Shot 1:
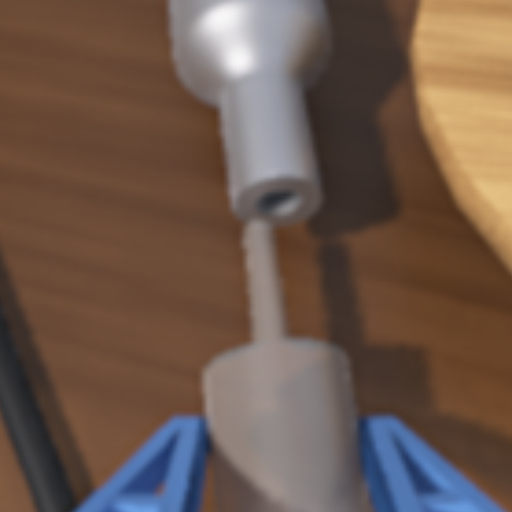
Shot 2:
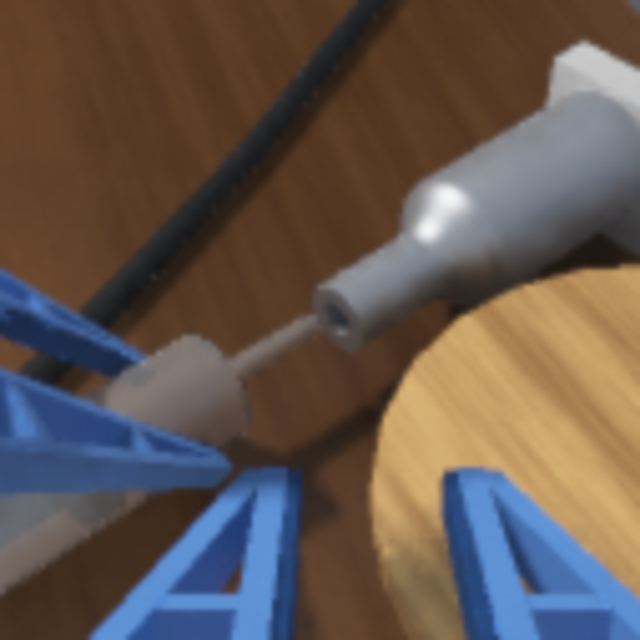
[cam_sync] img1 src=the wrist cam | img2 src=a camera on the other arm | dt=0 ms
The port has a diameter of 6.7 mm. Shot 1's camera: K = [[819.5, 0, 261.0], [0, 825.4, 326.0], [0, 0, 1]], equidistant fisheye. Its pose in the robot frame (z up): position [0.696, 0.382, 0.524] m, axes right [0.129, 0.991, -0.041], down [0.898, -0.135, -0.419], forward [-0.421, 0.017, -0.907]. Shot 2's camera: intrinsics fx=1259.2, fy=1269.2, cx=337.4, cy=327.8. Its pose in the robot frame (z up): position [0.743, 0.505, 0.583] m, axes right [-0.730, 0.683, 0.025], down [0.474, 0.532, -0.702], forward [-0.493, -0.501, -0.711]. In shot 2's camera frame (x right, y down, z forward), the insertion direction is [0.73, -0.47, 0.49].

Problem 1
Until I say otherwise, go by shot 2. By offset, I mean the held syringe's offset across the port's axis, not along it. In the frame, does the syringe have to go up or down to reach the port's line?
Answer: It has to go down in the frame.

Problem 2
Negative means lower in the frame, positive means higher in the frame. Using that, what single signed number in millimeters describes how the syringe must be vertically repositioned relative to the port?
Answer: -2 mm

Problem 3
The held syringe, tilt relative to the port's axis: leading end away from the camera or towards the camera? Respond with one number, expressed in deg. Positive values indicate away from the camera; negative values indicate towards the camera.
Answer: -1

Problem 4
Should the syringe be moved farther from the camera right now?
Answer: No
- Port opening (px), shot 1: (277, 203)
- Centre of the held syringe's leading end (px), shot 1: (258, 228)
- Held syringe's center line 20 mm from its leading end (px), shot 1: (273, 350)
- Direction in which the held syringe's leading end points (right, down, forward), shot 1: [-0.11, -0.90, 0.42]
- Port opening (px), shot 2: (337, 319)
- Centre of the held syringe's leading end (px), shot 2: (313, 324)
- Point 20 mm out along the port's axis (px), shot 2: (253, 373)
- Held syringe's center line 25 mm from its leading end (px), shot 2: (205, 391)
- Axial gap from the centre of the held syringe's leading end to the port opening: 0.003 m
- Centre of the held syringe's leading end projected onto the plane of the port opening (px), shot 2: (324, 317)
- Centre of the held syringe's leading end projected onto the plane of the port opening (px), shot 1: (256, 213)
